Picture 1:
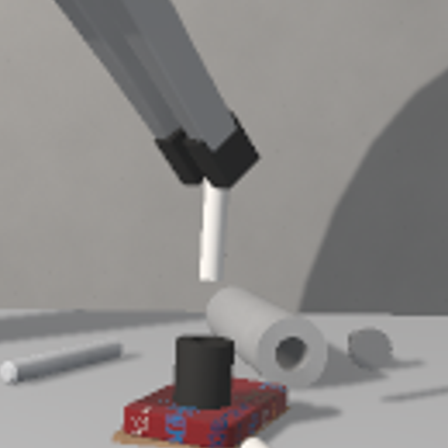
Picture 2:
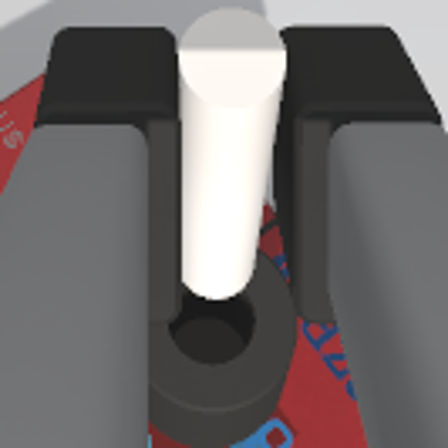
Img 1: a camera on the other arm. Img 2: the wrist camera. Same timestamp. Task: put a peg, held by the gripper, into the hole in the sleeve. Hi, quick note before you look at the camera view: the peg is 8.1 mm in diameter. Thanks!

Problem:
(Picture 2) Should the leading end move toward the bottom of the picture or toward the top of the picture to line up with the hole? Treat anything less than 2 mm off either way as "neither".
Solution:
neither

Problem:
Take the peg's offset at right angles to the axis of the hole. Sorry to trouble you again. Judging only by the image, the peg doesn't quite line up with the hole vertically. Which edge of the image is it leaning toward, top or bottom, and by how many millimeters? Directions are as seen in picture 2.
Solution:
Top, 0.7 mm

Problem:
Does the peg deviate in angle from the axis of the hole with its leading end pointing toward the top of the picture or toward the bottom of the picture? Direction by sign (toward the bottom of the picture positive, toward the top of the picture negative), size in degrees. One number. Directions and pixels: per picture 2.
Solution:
0

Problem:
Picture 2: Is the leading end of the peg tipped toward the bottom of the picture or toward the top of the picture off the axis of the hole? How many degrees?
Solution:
0 degrees

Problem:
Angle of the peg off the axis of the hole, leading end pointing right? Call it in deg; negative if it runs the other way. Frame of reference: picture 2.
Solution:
0

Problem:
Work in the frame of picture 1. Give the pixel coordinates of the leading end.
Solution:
(211, 279)

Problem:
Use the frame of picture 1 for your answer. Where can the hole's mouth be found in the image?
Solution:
(205, 339)

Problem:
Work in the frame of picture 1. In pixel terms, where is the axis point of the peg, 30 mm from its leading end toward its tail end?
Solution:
(217, 189)

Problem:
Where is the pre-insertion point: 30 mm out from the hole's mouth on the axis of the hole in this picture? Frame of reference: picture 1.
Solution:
(211, 252)

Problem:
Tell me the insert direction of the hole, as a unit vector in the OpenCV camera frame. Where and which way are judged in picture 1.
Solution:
[-0.07, 0.98, 0.17]

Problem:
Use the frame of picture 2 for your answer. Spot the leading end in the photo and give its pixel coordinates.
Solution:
(215, 259)

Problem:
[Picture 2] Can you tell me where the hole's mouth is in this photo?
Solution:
(211, 318)

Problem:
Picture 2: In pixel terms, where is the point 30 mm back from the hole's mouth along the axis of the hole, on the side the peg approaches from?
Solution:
(219, 238)

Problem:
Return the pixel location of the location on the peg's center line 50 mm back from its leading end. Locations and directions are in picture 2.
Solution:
(231, 64)

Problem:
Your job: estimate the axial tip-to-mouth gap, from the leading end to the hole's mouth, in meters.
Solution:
0.0209 m

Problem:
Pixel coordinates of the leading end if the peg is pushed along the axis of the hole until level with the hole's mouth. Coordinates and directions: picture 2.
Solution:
(210, 312)

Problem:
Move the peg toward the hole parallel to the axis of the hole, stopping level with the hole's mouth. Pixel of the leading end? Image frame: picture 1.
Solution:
(207, 339)

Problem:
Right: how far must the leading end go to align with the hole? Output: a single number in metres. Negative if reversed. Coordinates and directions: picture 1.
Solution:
-0.0005
